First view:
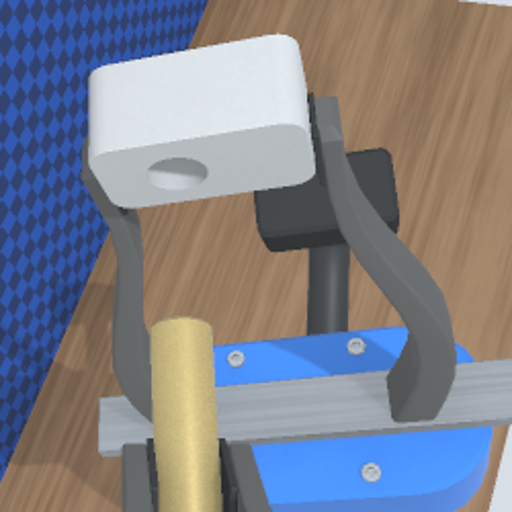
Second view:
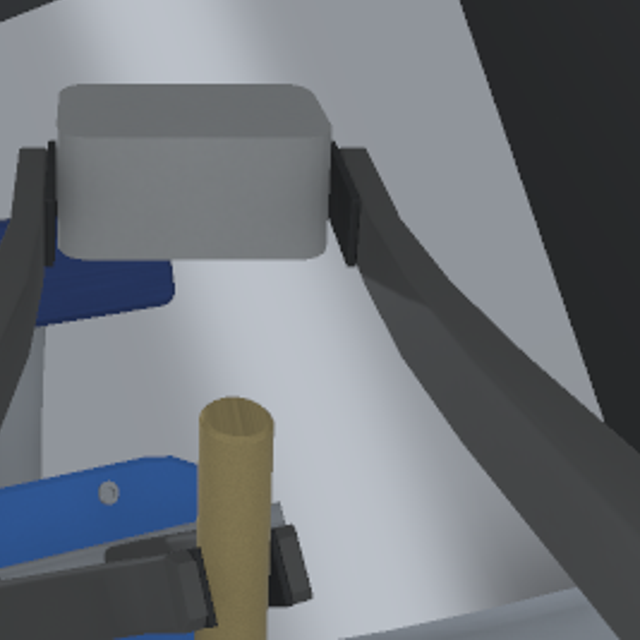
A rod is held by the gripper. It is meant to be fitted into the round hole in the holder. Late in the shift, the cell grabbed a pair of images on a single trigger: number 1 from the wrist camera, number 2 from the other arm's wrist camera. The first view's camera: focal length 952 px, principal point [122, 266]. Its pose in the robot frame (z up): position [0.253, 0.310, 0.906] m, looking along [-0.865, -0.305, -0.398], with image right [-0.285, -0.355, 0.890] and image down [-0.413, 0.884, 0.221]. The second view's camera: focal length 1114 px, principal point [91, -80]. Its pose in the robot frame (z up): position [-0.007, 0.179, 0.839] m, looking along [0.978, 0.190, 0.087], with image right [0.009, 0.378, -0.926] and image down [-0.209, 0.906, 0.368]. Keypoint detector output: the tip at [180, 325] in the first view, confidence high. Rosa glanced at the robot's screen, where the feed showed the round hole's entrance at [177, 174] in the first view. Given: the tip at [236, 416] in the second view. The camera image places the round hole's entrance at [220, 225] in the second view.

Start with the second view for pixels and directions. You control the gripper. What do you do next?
Shift the rod 3 mm to the left and 7 mm away from the viewer. Then guide it straight in.
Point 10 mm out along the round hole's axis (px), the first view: [179, 230]
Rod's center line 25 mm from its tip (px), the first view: [187, 489]
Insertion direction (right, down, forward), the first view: [-0.01, -0.90, 0.43]
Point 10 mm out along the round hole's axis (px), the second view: [218, 295]
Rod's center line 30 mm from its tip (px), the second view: [231, 619]
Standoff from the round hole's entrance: 23 mm
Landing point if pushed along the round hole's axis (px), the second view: [241, 252]
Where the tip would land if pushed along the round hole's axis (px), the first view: [175, 196]
